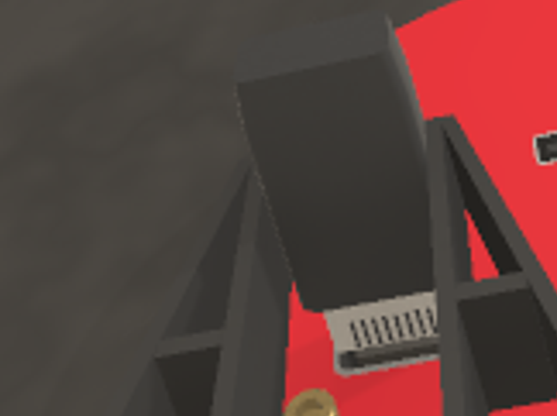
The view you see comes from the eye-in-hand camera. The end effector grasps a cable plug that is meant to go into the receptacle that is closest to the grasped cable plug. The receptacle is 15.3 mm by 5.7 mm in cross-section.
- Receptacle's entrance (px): (404,337)
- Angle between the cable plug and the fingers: 91°
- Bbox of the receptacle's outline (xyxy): [338, 304, 472, 372]
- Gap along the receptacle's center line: 1.3 mm
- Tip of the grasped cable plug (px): (397,324)
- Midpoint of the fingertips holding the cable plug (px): (358,177)
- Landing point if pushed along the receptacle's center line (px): (400,333)
